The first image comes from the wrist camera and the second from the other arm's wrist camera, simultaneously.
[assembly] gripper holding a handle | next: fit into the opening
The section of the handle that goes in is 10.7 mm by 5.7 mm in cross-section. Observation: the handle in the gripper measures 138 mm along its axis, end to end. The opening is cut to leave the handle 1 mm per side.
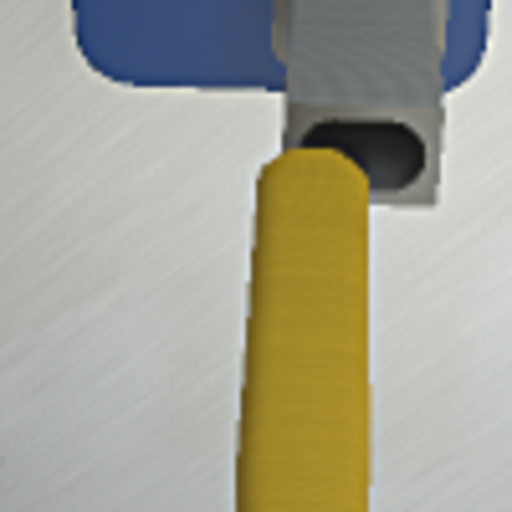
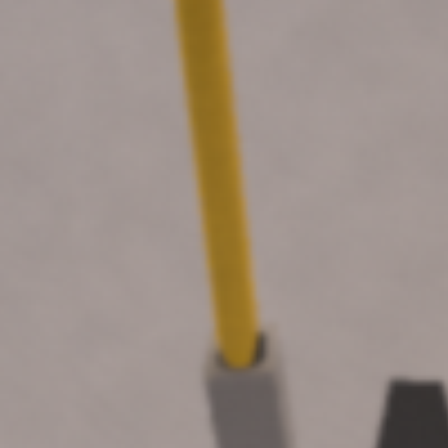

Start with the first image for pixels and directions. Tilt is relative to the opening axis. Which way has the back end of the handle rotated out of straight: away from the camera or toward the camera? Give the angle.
Away from the camera, 2.5°

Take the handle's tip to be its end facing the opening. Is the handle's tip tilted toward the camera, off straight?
Yes.

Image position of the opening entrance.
(361, 156)

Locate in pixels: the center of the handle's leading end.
(313, 163)

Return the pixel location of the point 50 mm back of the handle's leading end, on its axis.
(302, 485)

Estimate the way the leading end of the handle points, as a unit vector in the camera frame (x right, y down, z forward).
[0.03, -0.68, 0.73]

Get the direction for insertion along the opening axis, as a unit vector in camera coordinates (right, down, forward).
[0.03, -0.65, 0.76]

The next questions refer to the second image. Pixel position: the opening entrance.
(241, 349)

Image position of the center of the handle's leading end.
(240, 356)

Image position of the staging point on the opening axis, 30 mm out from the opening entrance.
(209, 154)

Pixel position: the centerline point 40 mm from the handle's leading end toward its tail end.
(208, 82)

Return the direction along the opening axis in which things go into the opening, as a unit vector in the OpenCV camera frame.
[0.09, 0.80, 0.59]

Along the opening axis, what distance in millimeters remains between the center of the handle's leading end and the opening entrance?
1.3 mm

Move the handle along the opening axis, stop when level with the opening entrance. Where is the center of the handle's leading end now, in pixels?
(242, 364)

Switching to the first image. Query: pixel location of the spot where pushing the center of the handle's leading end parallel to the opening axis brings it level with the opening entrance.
(313, 157)
